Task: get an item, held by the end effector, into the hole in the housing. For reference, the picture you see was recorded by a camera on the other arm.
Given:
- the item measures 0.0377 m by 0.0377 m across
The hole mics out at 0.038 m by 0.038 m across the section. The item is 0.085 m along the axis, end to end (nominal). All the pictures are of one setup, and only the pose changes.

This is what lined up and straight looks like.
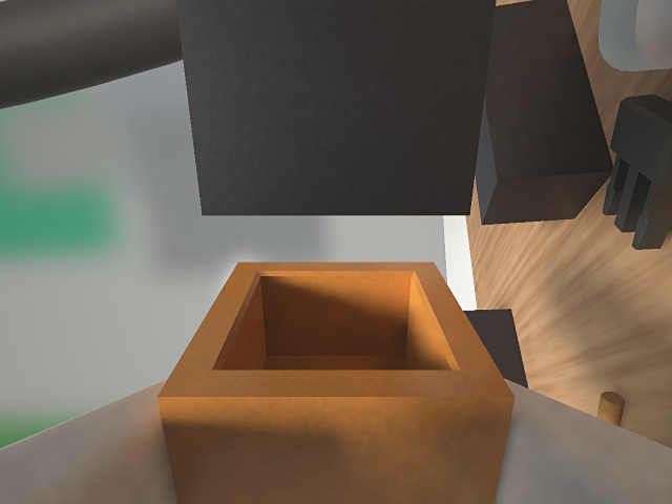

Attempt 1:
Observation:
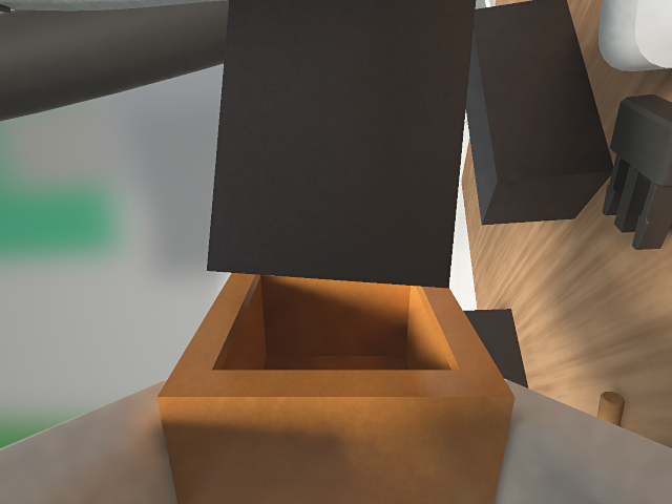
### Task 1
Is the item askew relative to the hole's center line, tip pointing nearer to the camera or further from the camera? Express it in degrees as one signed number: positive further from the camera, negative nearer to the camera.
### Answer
-20

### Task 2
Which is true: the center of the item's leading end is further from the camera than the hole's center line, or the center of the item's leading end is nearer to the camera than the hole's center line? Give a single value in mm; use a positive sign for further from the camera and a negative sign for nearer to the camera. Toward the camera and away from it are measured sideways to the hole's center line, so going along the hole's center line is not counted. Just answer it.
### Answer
0.0

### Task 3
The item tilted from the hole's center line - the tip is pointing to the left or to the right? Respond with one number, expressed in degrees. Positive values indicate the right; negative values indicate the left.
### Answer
-6
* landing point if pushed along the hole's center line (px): x=318, y=309
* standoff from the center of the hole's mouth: 8.9 mm

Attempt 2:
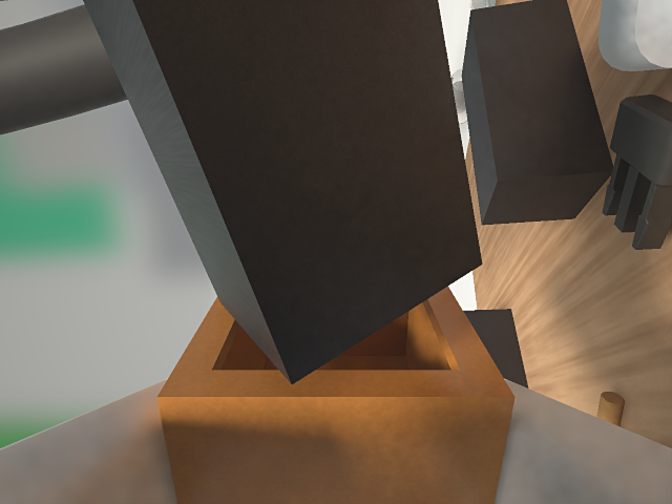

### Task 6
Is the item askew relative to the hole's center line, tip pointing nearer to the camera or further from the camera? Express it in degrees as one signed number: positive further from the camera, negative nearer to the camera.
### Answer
1

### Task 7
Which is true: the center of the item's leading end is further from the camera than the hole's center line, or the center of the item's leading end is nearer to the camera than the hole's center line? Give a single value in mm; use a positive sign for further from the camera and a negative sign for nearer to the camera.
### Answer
-3.6

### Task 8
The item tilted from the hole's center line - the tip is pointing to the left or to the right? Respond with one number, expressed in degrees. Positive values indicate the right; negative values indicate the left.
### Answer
16
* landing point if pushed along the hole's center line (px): x=336, y=318
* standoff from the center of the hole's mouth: 7.2 mm

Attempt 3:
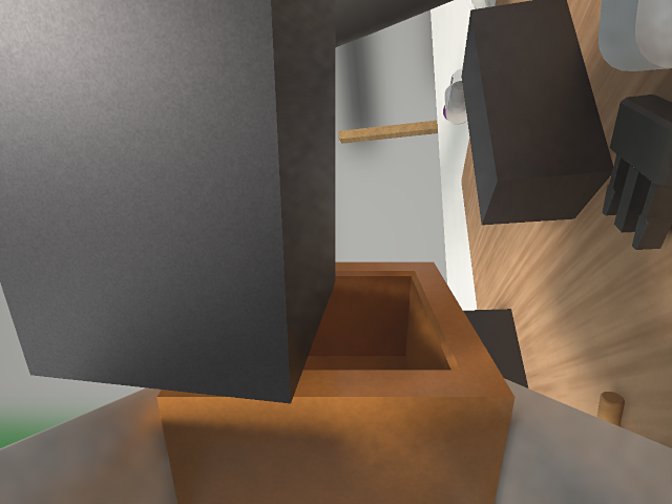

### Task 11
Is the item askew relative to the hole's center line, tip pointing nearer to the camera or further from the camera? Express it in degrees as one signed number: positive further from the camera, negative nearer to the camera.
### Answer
0

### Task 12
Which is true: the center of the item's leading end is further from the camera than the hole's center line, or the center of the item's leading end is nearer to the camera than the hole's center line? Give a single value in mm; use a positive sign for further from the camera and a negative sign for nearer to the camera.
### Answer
-7.5

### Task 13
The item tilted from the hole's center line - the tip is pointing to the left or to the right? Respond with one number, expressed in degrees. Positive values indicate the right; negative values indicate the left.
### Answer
0
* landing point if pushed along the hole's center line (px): x=217, y=339
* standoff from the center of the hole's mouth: 4.3 mm

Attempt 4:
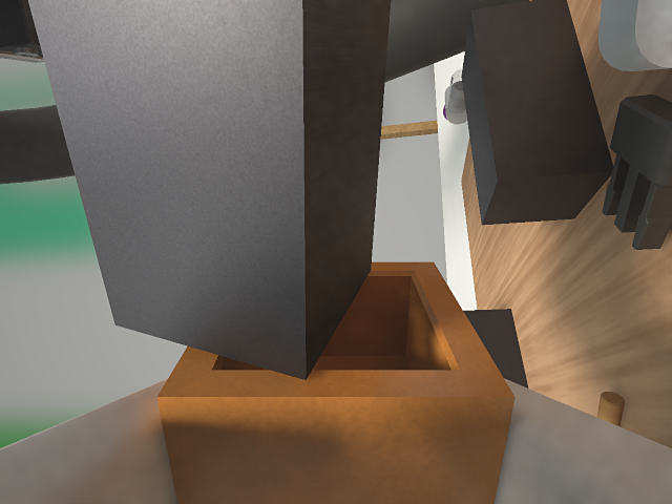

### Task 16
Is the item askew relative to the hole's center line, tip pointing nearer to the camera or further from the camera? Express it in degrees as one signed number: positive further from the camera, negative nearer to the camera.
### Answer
6

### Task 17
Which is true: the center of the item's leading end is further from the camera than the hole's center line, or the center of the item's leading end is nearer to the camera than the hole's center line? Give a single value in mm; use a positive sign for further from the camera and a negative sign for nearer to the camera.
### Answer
3.0

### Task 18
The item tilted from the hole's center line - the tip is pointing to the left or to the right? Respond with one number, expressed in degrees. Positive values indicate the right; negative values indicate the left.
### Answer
-1
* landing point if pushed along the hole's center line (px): x=259, y=306
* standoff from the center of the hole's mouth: 2.8 mm

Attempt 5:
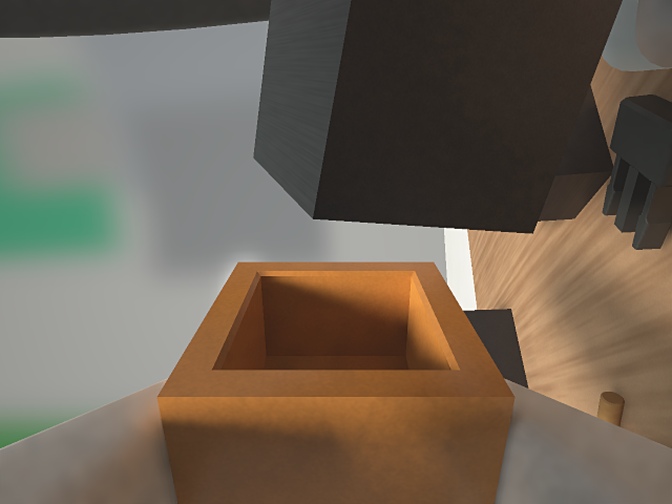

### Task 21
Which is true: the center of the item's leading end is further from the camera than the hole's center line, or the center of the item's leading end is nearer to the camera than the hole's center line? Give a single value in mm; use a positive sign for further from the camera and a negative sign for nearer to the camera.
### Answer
-1.5

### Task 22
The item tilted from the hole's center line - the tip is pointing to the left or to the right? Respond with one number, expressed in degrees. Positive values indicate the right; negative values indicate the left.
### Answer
-11
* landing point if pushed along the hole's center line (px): x=372, y=314
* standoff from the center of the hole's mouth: 25.1 mm

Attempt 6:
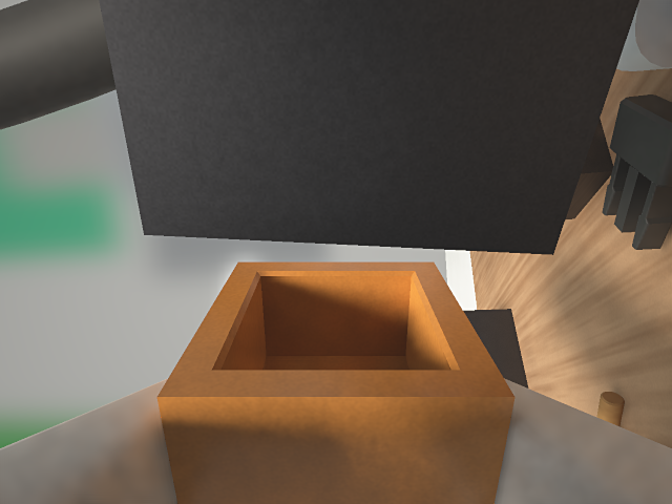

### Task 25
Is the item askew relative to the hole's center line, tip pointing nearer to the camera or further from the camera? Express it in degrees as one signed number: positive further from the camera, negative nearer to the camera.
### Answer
7

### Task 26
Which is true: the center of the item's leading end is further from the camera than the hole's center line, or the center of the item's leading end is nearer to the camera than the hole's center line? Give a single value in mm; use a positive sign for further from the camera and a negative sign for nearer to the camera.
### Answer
-20.1

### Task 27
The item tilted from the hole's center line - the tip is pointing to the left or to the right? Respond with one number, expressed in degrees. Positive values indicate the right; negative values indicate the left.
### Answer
-3
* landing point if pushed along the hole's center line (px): x=345, y=370
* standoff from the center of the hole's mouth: 30.4 mm

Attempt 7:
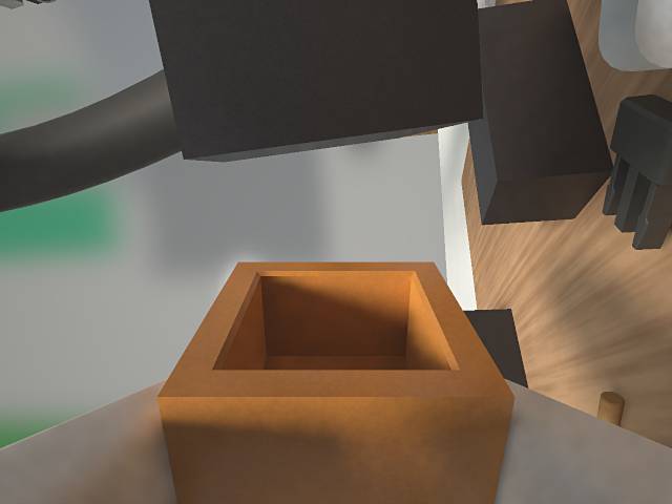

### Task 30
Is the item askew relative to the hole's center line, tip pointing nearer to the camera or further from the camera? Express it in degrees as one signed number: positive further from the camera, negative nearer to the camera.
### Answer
-8

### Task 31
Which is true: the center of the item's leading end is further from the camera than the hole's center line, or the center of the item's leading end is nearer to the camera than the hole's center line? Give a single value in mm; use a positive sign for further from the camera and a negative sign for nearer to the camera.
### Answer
-3.8

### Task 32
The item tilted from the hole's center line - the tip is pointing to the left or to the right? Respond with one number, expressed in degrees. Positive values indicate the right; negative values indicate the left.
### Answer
8
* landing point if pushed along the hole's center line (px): x=324, y=318
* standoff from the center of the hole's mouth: 33.4 mm
